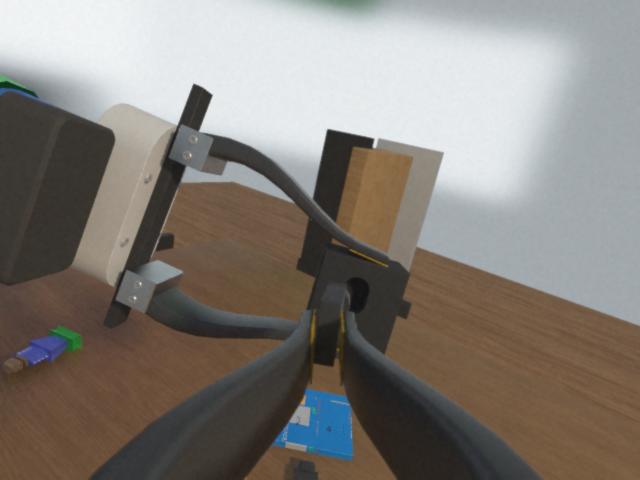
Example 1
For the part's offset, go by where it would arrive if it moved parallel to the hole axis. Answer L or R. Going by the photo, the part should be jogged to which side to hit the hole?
R
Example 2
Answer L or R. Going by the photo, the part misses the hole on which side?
L
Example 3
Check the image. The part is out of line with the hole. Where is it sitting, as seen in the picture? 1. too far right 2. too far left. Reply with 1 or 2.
2
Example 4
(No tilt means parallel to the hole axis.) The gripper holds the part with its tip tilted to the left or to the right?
The tip is tilted to the right.
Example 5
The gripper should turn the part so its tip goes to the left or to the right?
So the tip goes to the left.
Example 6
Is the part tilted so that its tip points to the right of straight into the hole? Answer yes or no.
yes
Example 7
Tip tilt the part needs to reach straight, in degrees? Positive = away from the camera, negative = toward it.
-2°
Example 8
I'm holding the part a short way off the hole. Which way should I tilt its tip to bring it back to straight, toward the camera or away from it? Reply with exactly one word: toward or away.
toward
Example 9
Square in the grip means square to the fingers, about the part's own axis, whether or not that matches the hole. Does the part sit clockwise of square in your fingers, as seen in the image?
Yes
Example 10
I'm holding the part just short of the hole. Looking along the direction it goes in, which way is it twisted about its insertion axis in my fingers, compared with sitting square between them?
Clockwise
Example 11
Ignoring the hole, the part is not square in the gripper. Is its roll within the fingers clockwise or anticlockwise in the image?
Clockwise
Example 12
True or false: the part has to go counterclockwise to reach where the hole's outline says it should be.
False.
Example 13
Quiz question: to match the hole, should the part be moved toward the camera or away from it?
Away from it
